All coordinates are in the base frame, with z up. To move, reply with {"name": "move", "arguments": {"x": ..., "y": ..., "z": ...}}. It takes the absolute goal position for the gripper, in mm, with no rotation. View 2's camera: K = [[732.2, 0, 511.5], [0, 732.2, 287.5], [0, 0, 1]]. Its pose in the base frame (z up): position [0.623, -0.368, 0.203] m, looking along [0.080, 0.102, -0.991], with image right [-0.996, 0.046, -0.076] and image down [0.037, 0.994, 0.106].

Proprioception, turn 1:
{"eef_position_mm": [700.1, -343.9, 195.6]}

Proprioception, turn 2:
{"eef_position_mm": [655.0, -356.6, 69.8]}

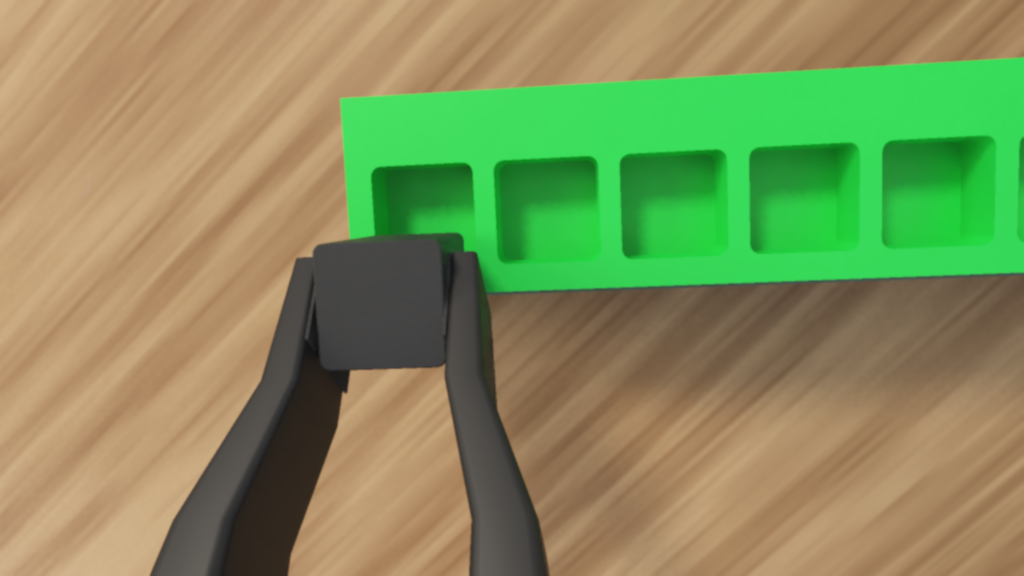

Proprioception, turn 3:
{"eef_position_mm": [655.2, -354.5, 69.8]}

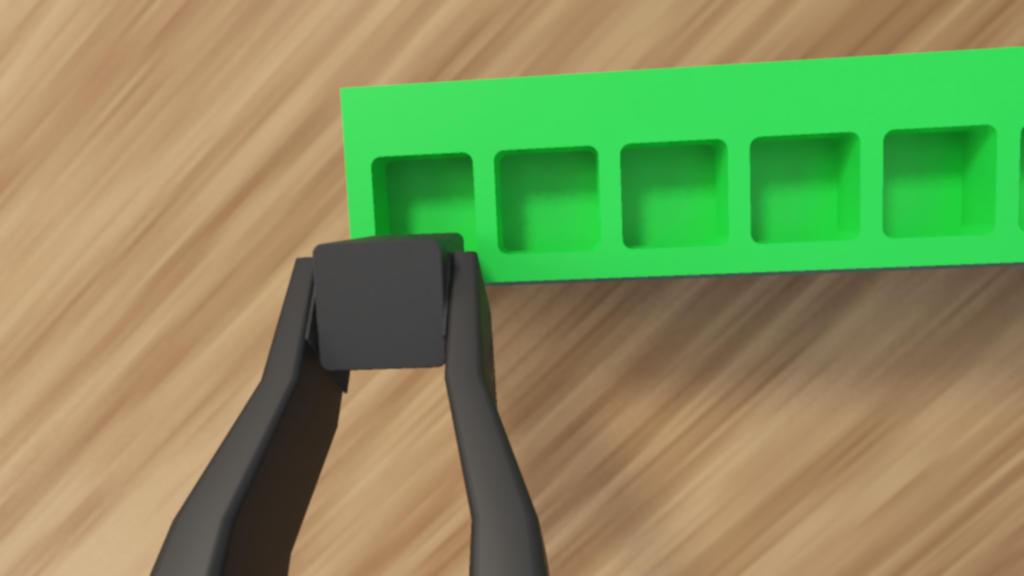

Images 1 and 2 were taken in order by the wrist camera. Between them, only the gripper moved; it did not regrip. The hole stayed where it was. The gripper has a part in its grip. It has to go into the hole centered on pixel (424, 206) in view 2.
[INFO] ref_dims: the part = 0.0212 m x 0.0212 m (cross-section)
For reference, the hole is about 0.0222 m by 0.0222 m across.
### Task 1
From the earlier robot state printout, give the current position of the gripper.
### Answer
[655.2, -354.5, 69.8]
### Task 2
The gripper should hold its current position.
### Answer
{"name": "move", "arguments": {"x": 655.2, "y": -354.5, "z": 69.8}}
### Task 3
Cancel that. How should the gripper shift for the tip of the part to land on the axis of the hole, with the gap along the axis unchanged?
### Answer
{"name": "move", "arguments": {"x": 653.0, "y": -370.9, "z": 69.8}}
